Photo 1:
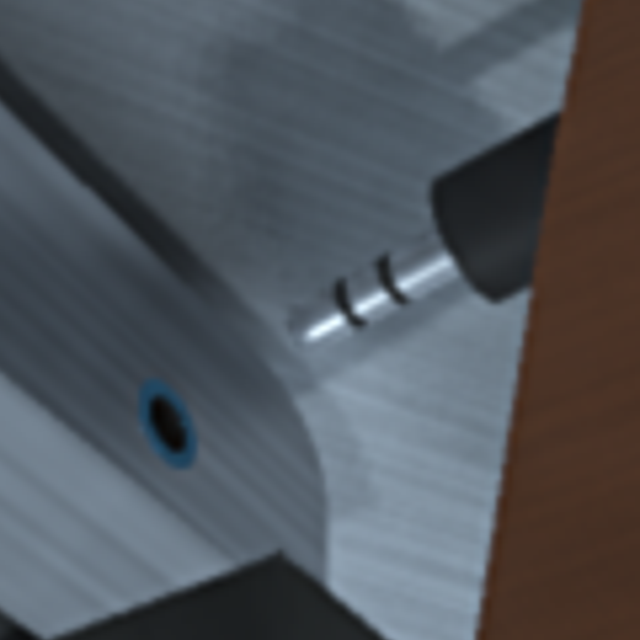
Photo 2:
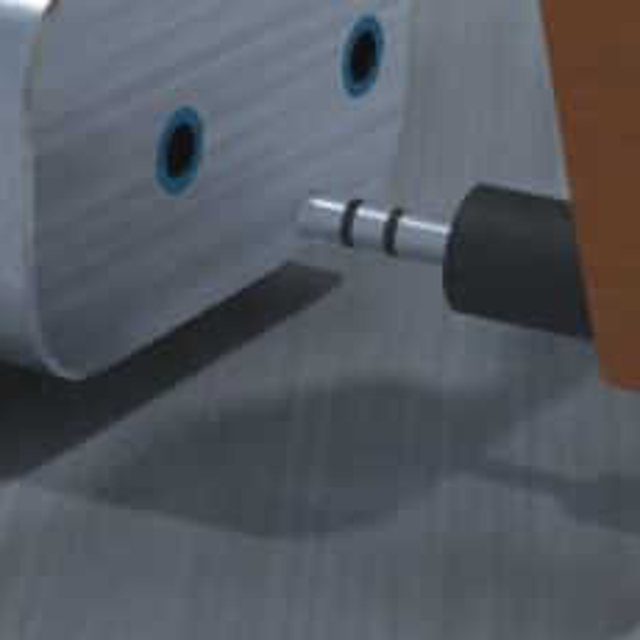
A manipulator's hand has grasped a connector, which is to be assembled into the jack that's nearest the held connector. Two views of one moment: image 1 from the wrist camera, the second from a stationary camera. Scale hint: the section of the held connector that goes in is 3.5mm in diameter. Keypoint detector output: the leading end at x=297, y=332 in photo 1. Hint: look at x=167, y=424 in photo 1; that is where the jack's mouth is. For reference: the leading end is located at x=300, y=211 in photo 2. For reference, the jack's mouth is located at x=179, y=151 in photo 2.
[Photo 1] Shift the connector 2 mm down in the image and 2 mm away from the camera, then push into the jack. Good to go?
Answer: Not yet. That move goes the wrong way. Shift the connector 2 mm down in the image and 2 mm towards the camera. Then guide it straight in.
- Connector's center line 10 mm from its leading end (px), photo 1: x=419, y=266
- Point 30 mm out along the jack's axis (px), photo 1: x=550, y=234
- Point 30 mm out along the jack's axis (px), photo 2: x=537, y=235
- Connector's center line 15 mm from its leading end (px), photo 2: x=483, y=251
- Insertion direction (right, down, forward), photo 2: [-0.86, -0.31, 0.40]
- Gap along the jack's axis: 10 mm
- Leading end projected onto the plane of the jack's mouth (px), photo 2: x=180, y=182
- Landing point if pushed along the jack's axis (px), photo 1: x=169, y=396

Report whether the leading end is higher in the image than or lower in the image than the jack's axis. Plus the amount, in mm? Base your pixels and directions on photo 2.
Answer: Lower, 2 mm

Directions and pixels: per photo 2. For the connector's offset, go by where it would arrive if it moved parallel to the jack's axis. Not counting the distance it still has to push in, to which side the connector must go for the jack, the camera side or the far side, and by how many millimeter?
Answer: To the camera side, 1 mm.

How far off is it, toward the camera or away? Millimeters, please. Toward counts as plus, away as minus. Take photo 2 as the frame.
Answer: -1 mm
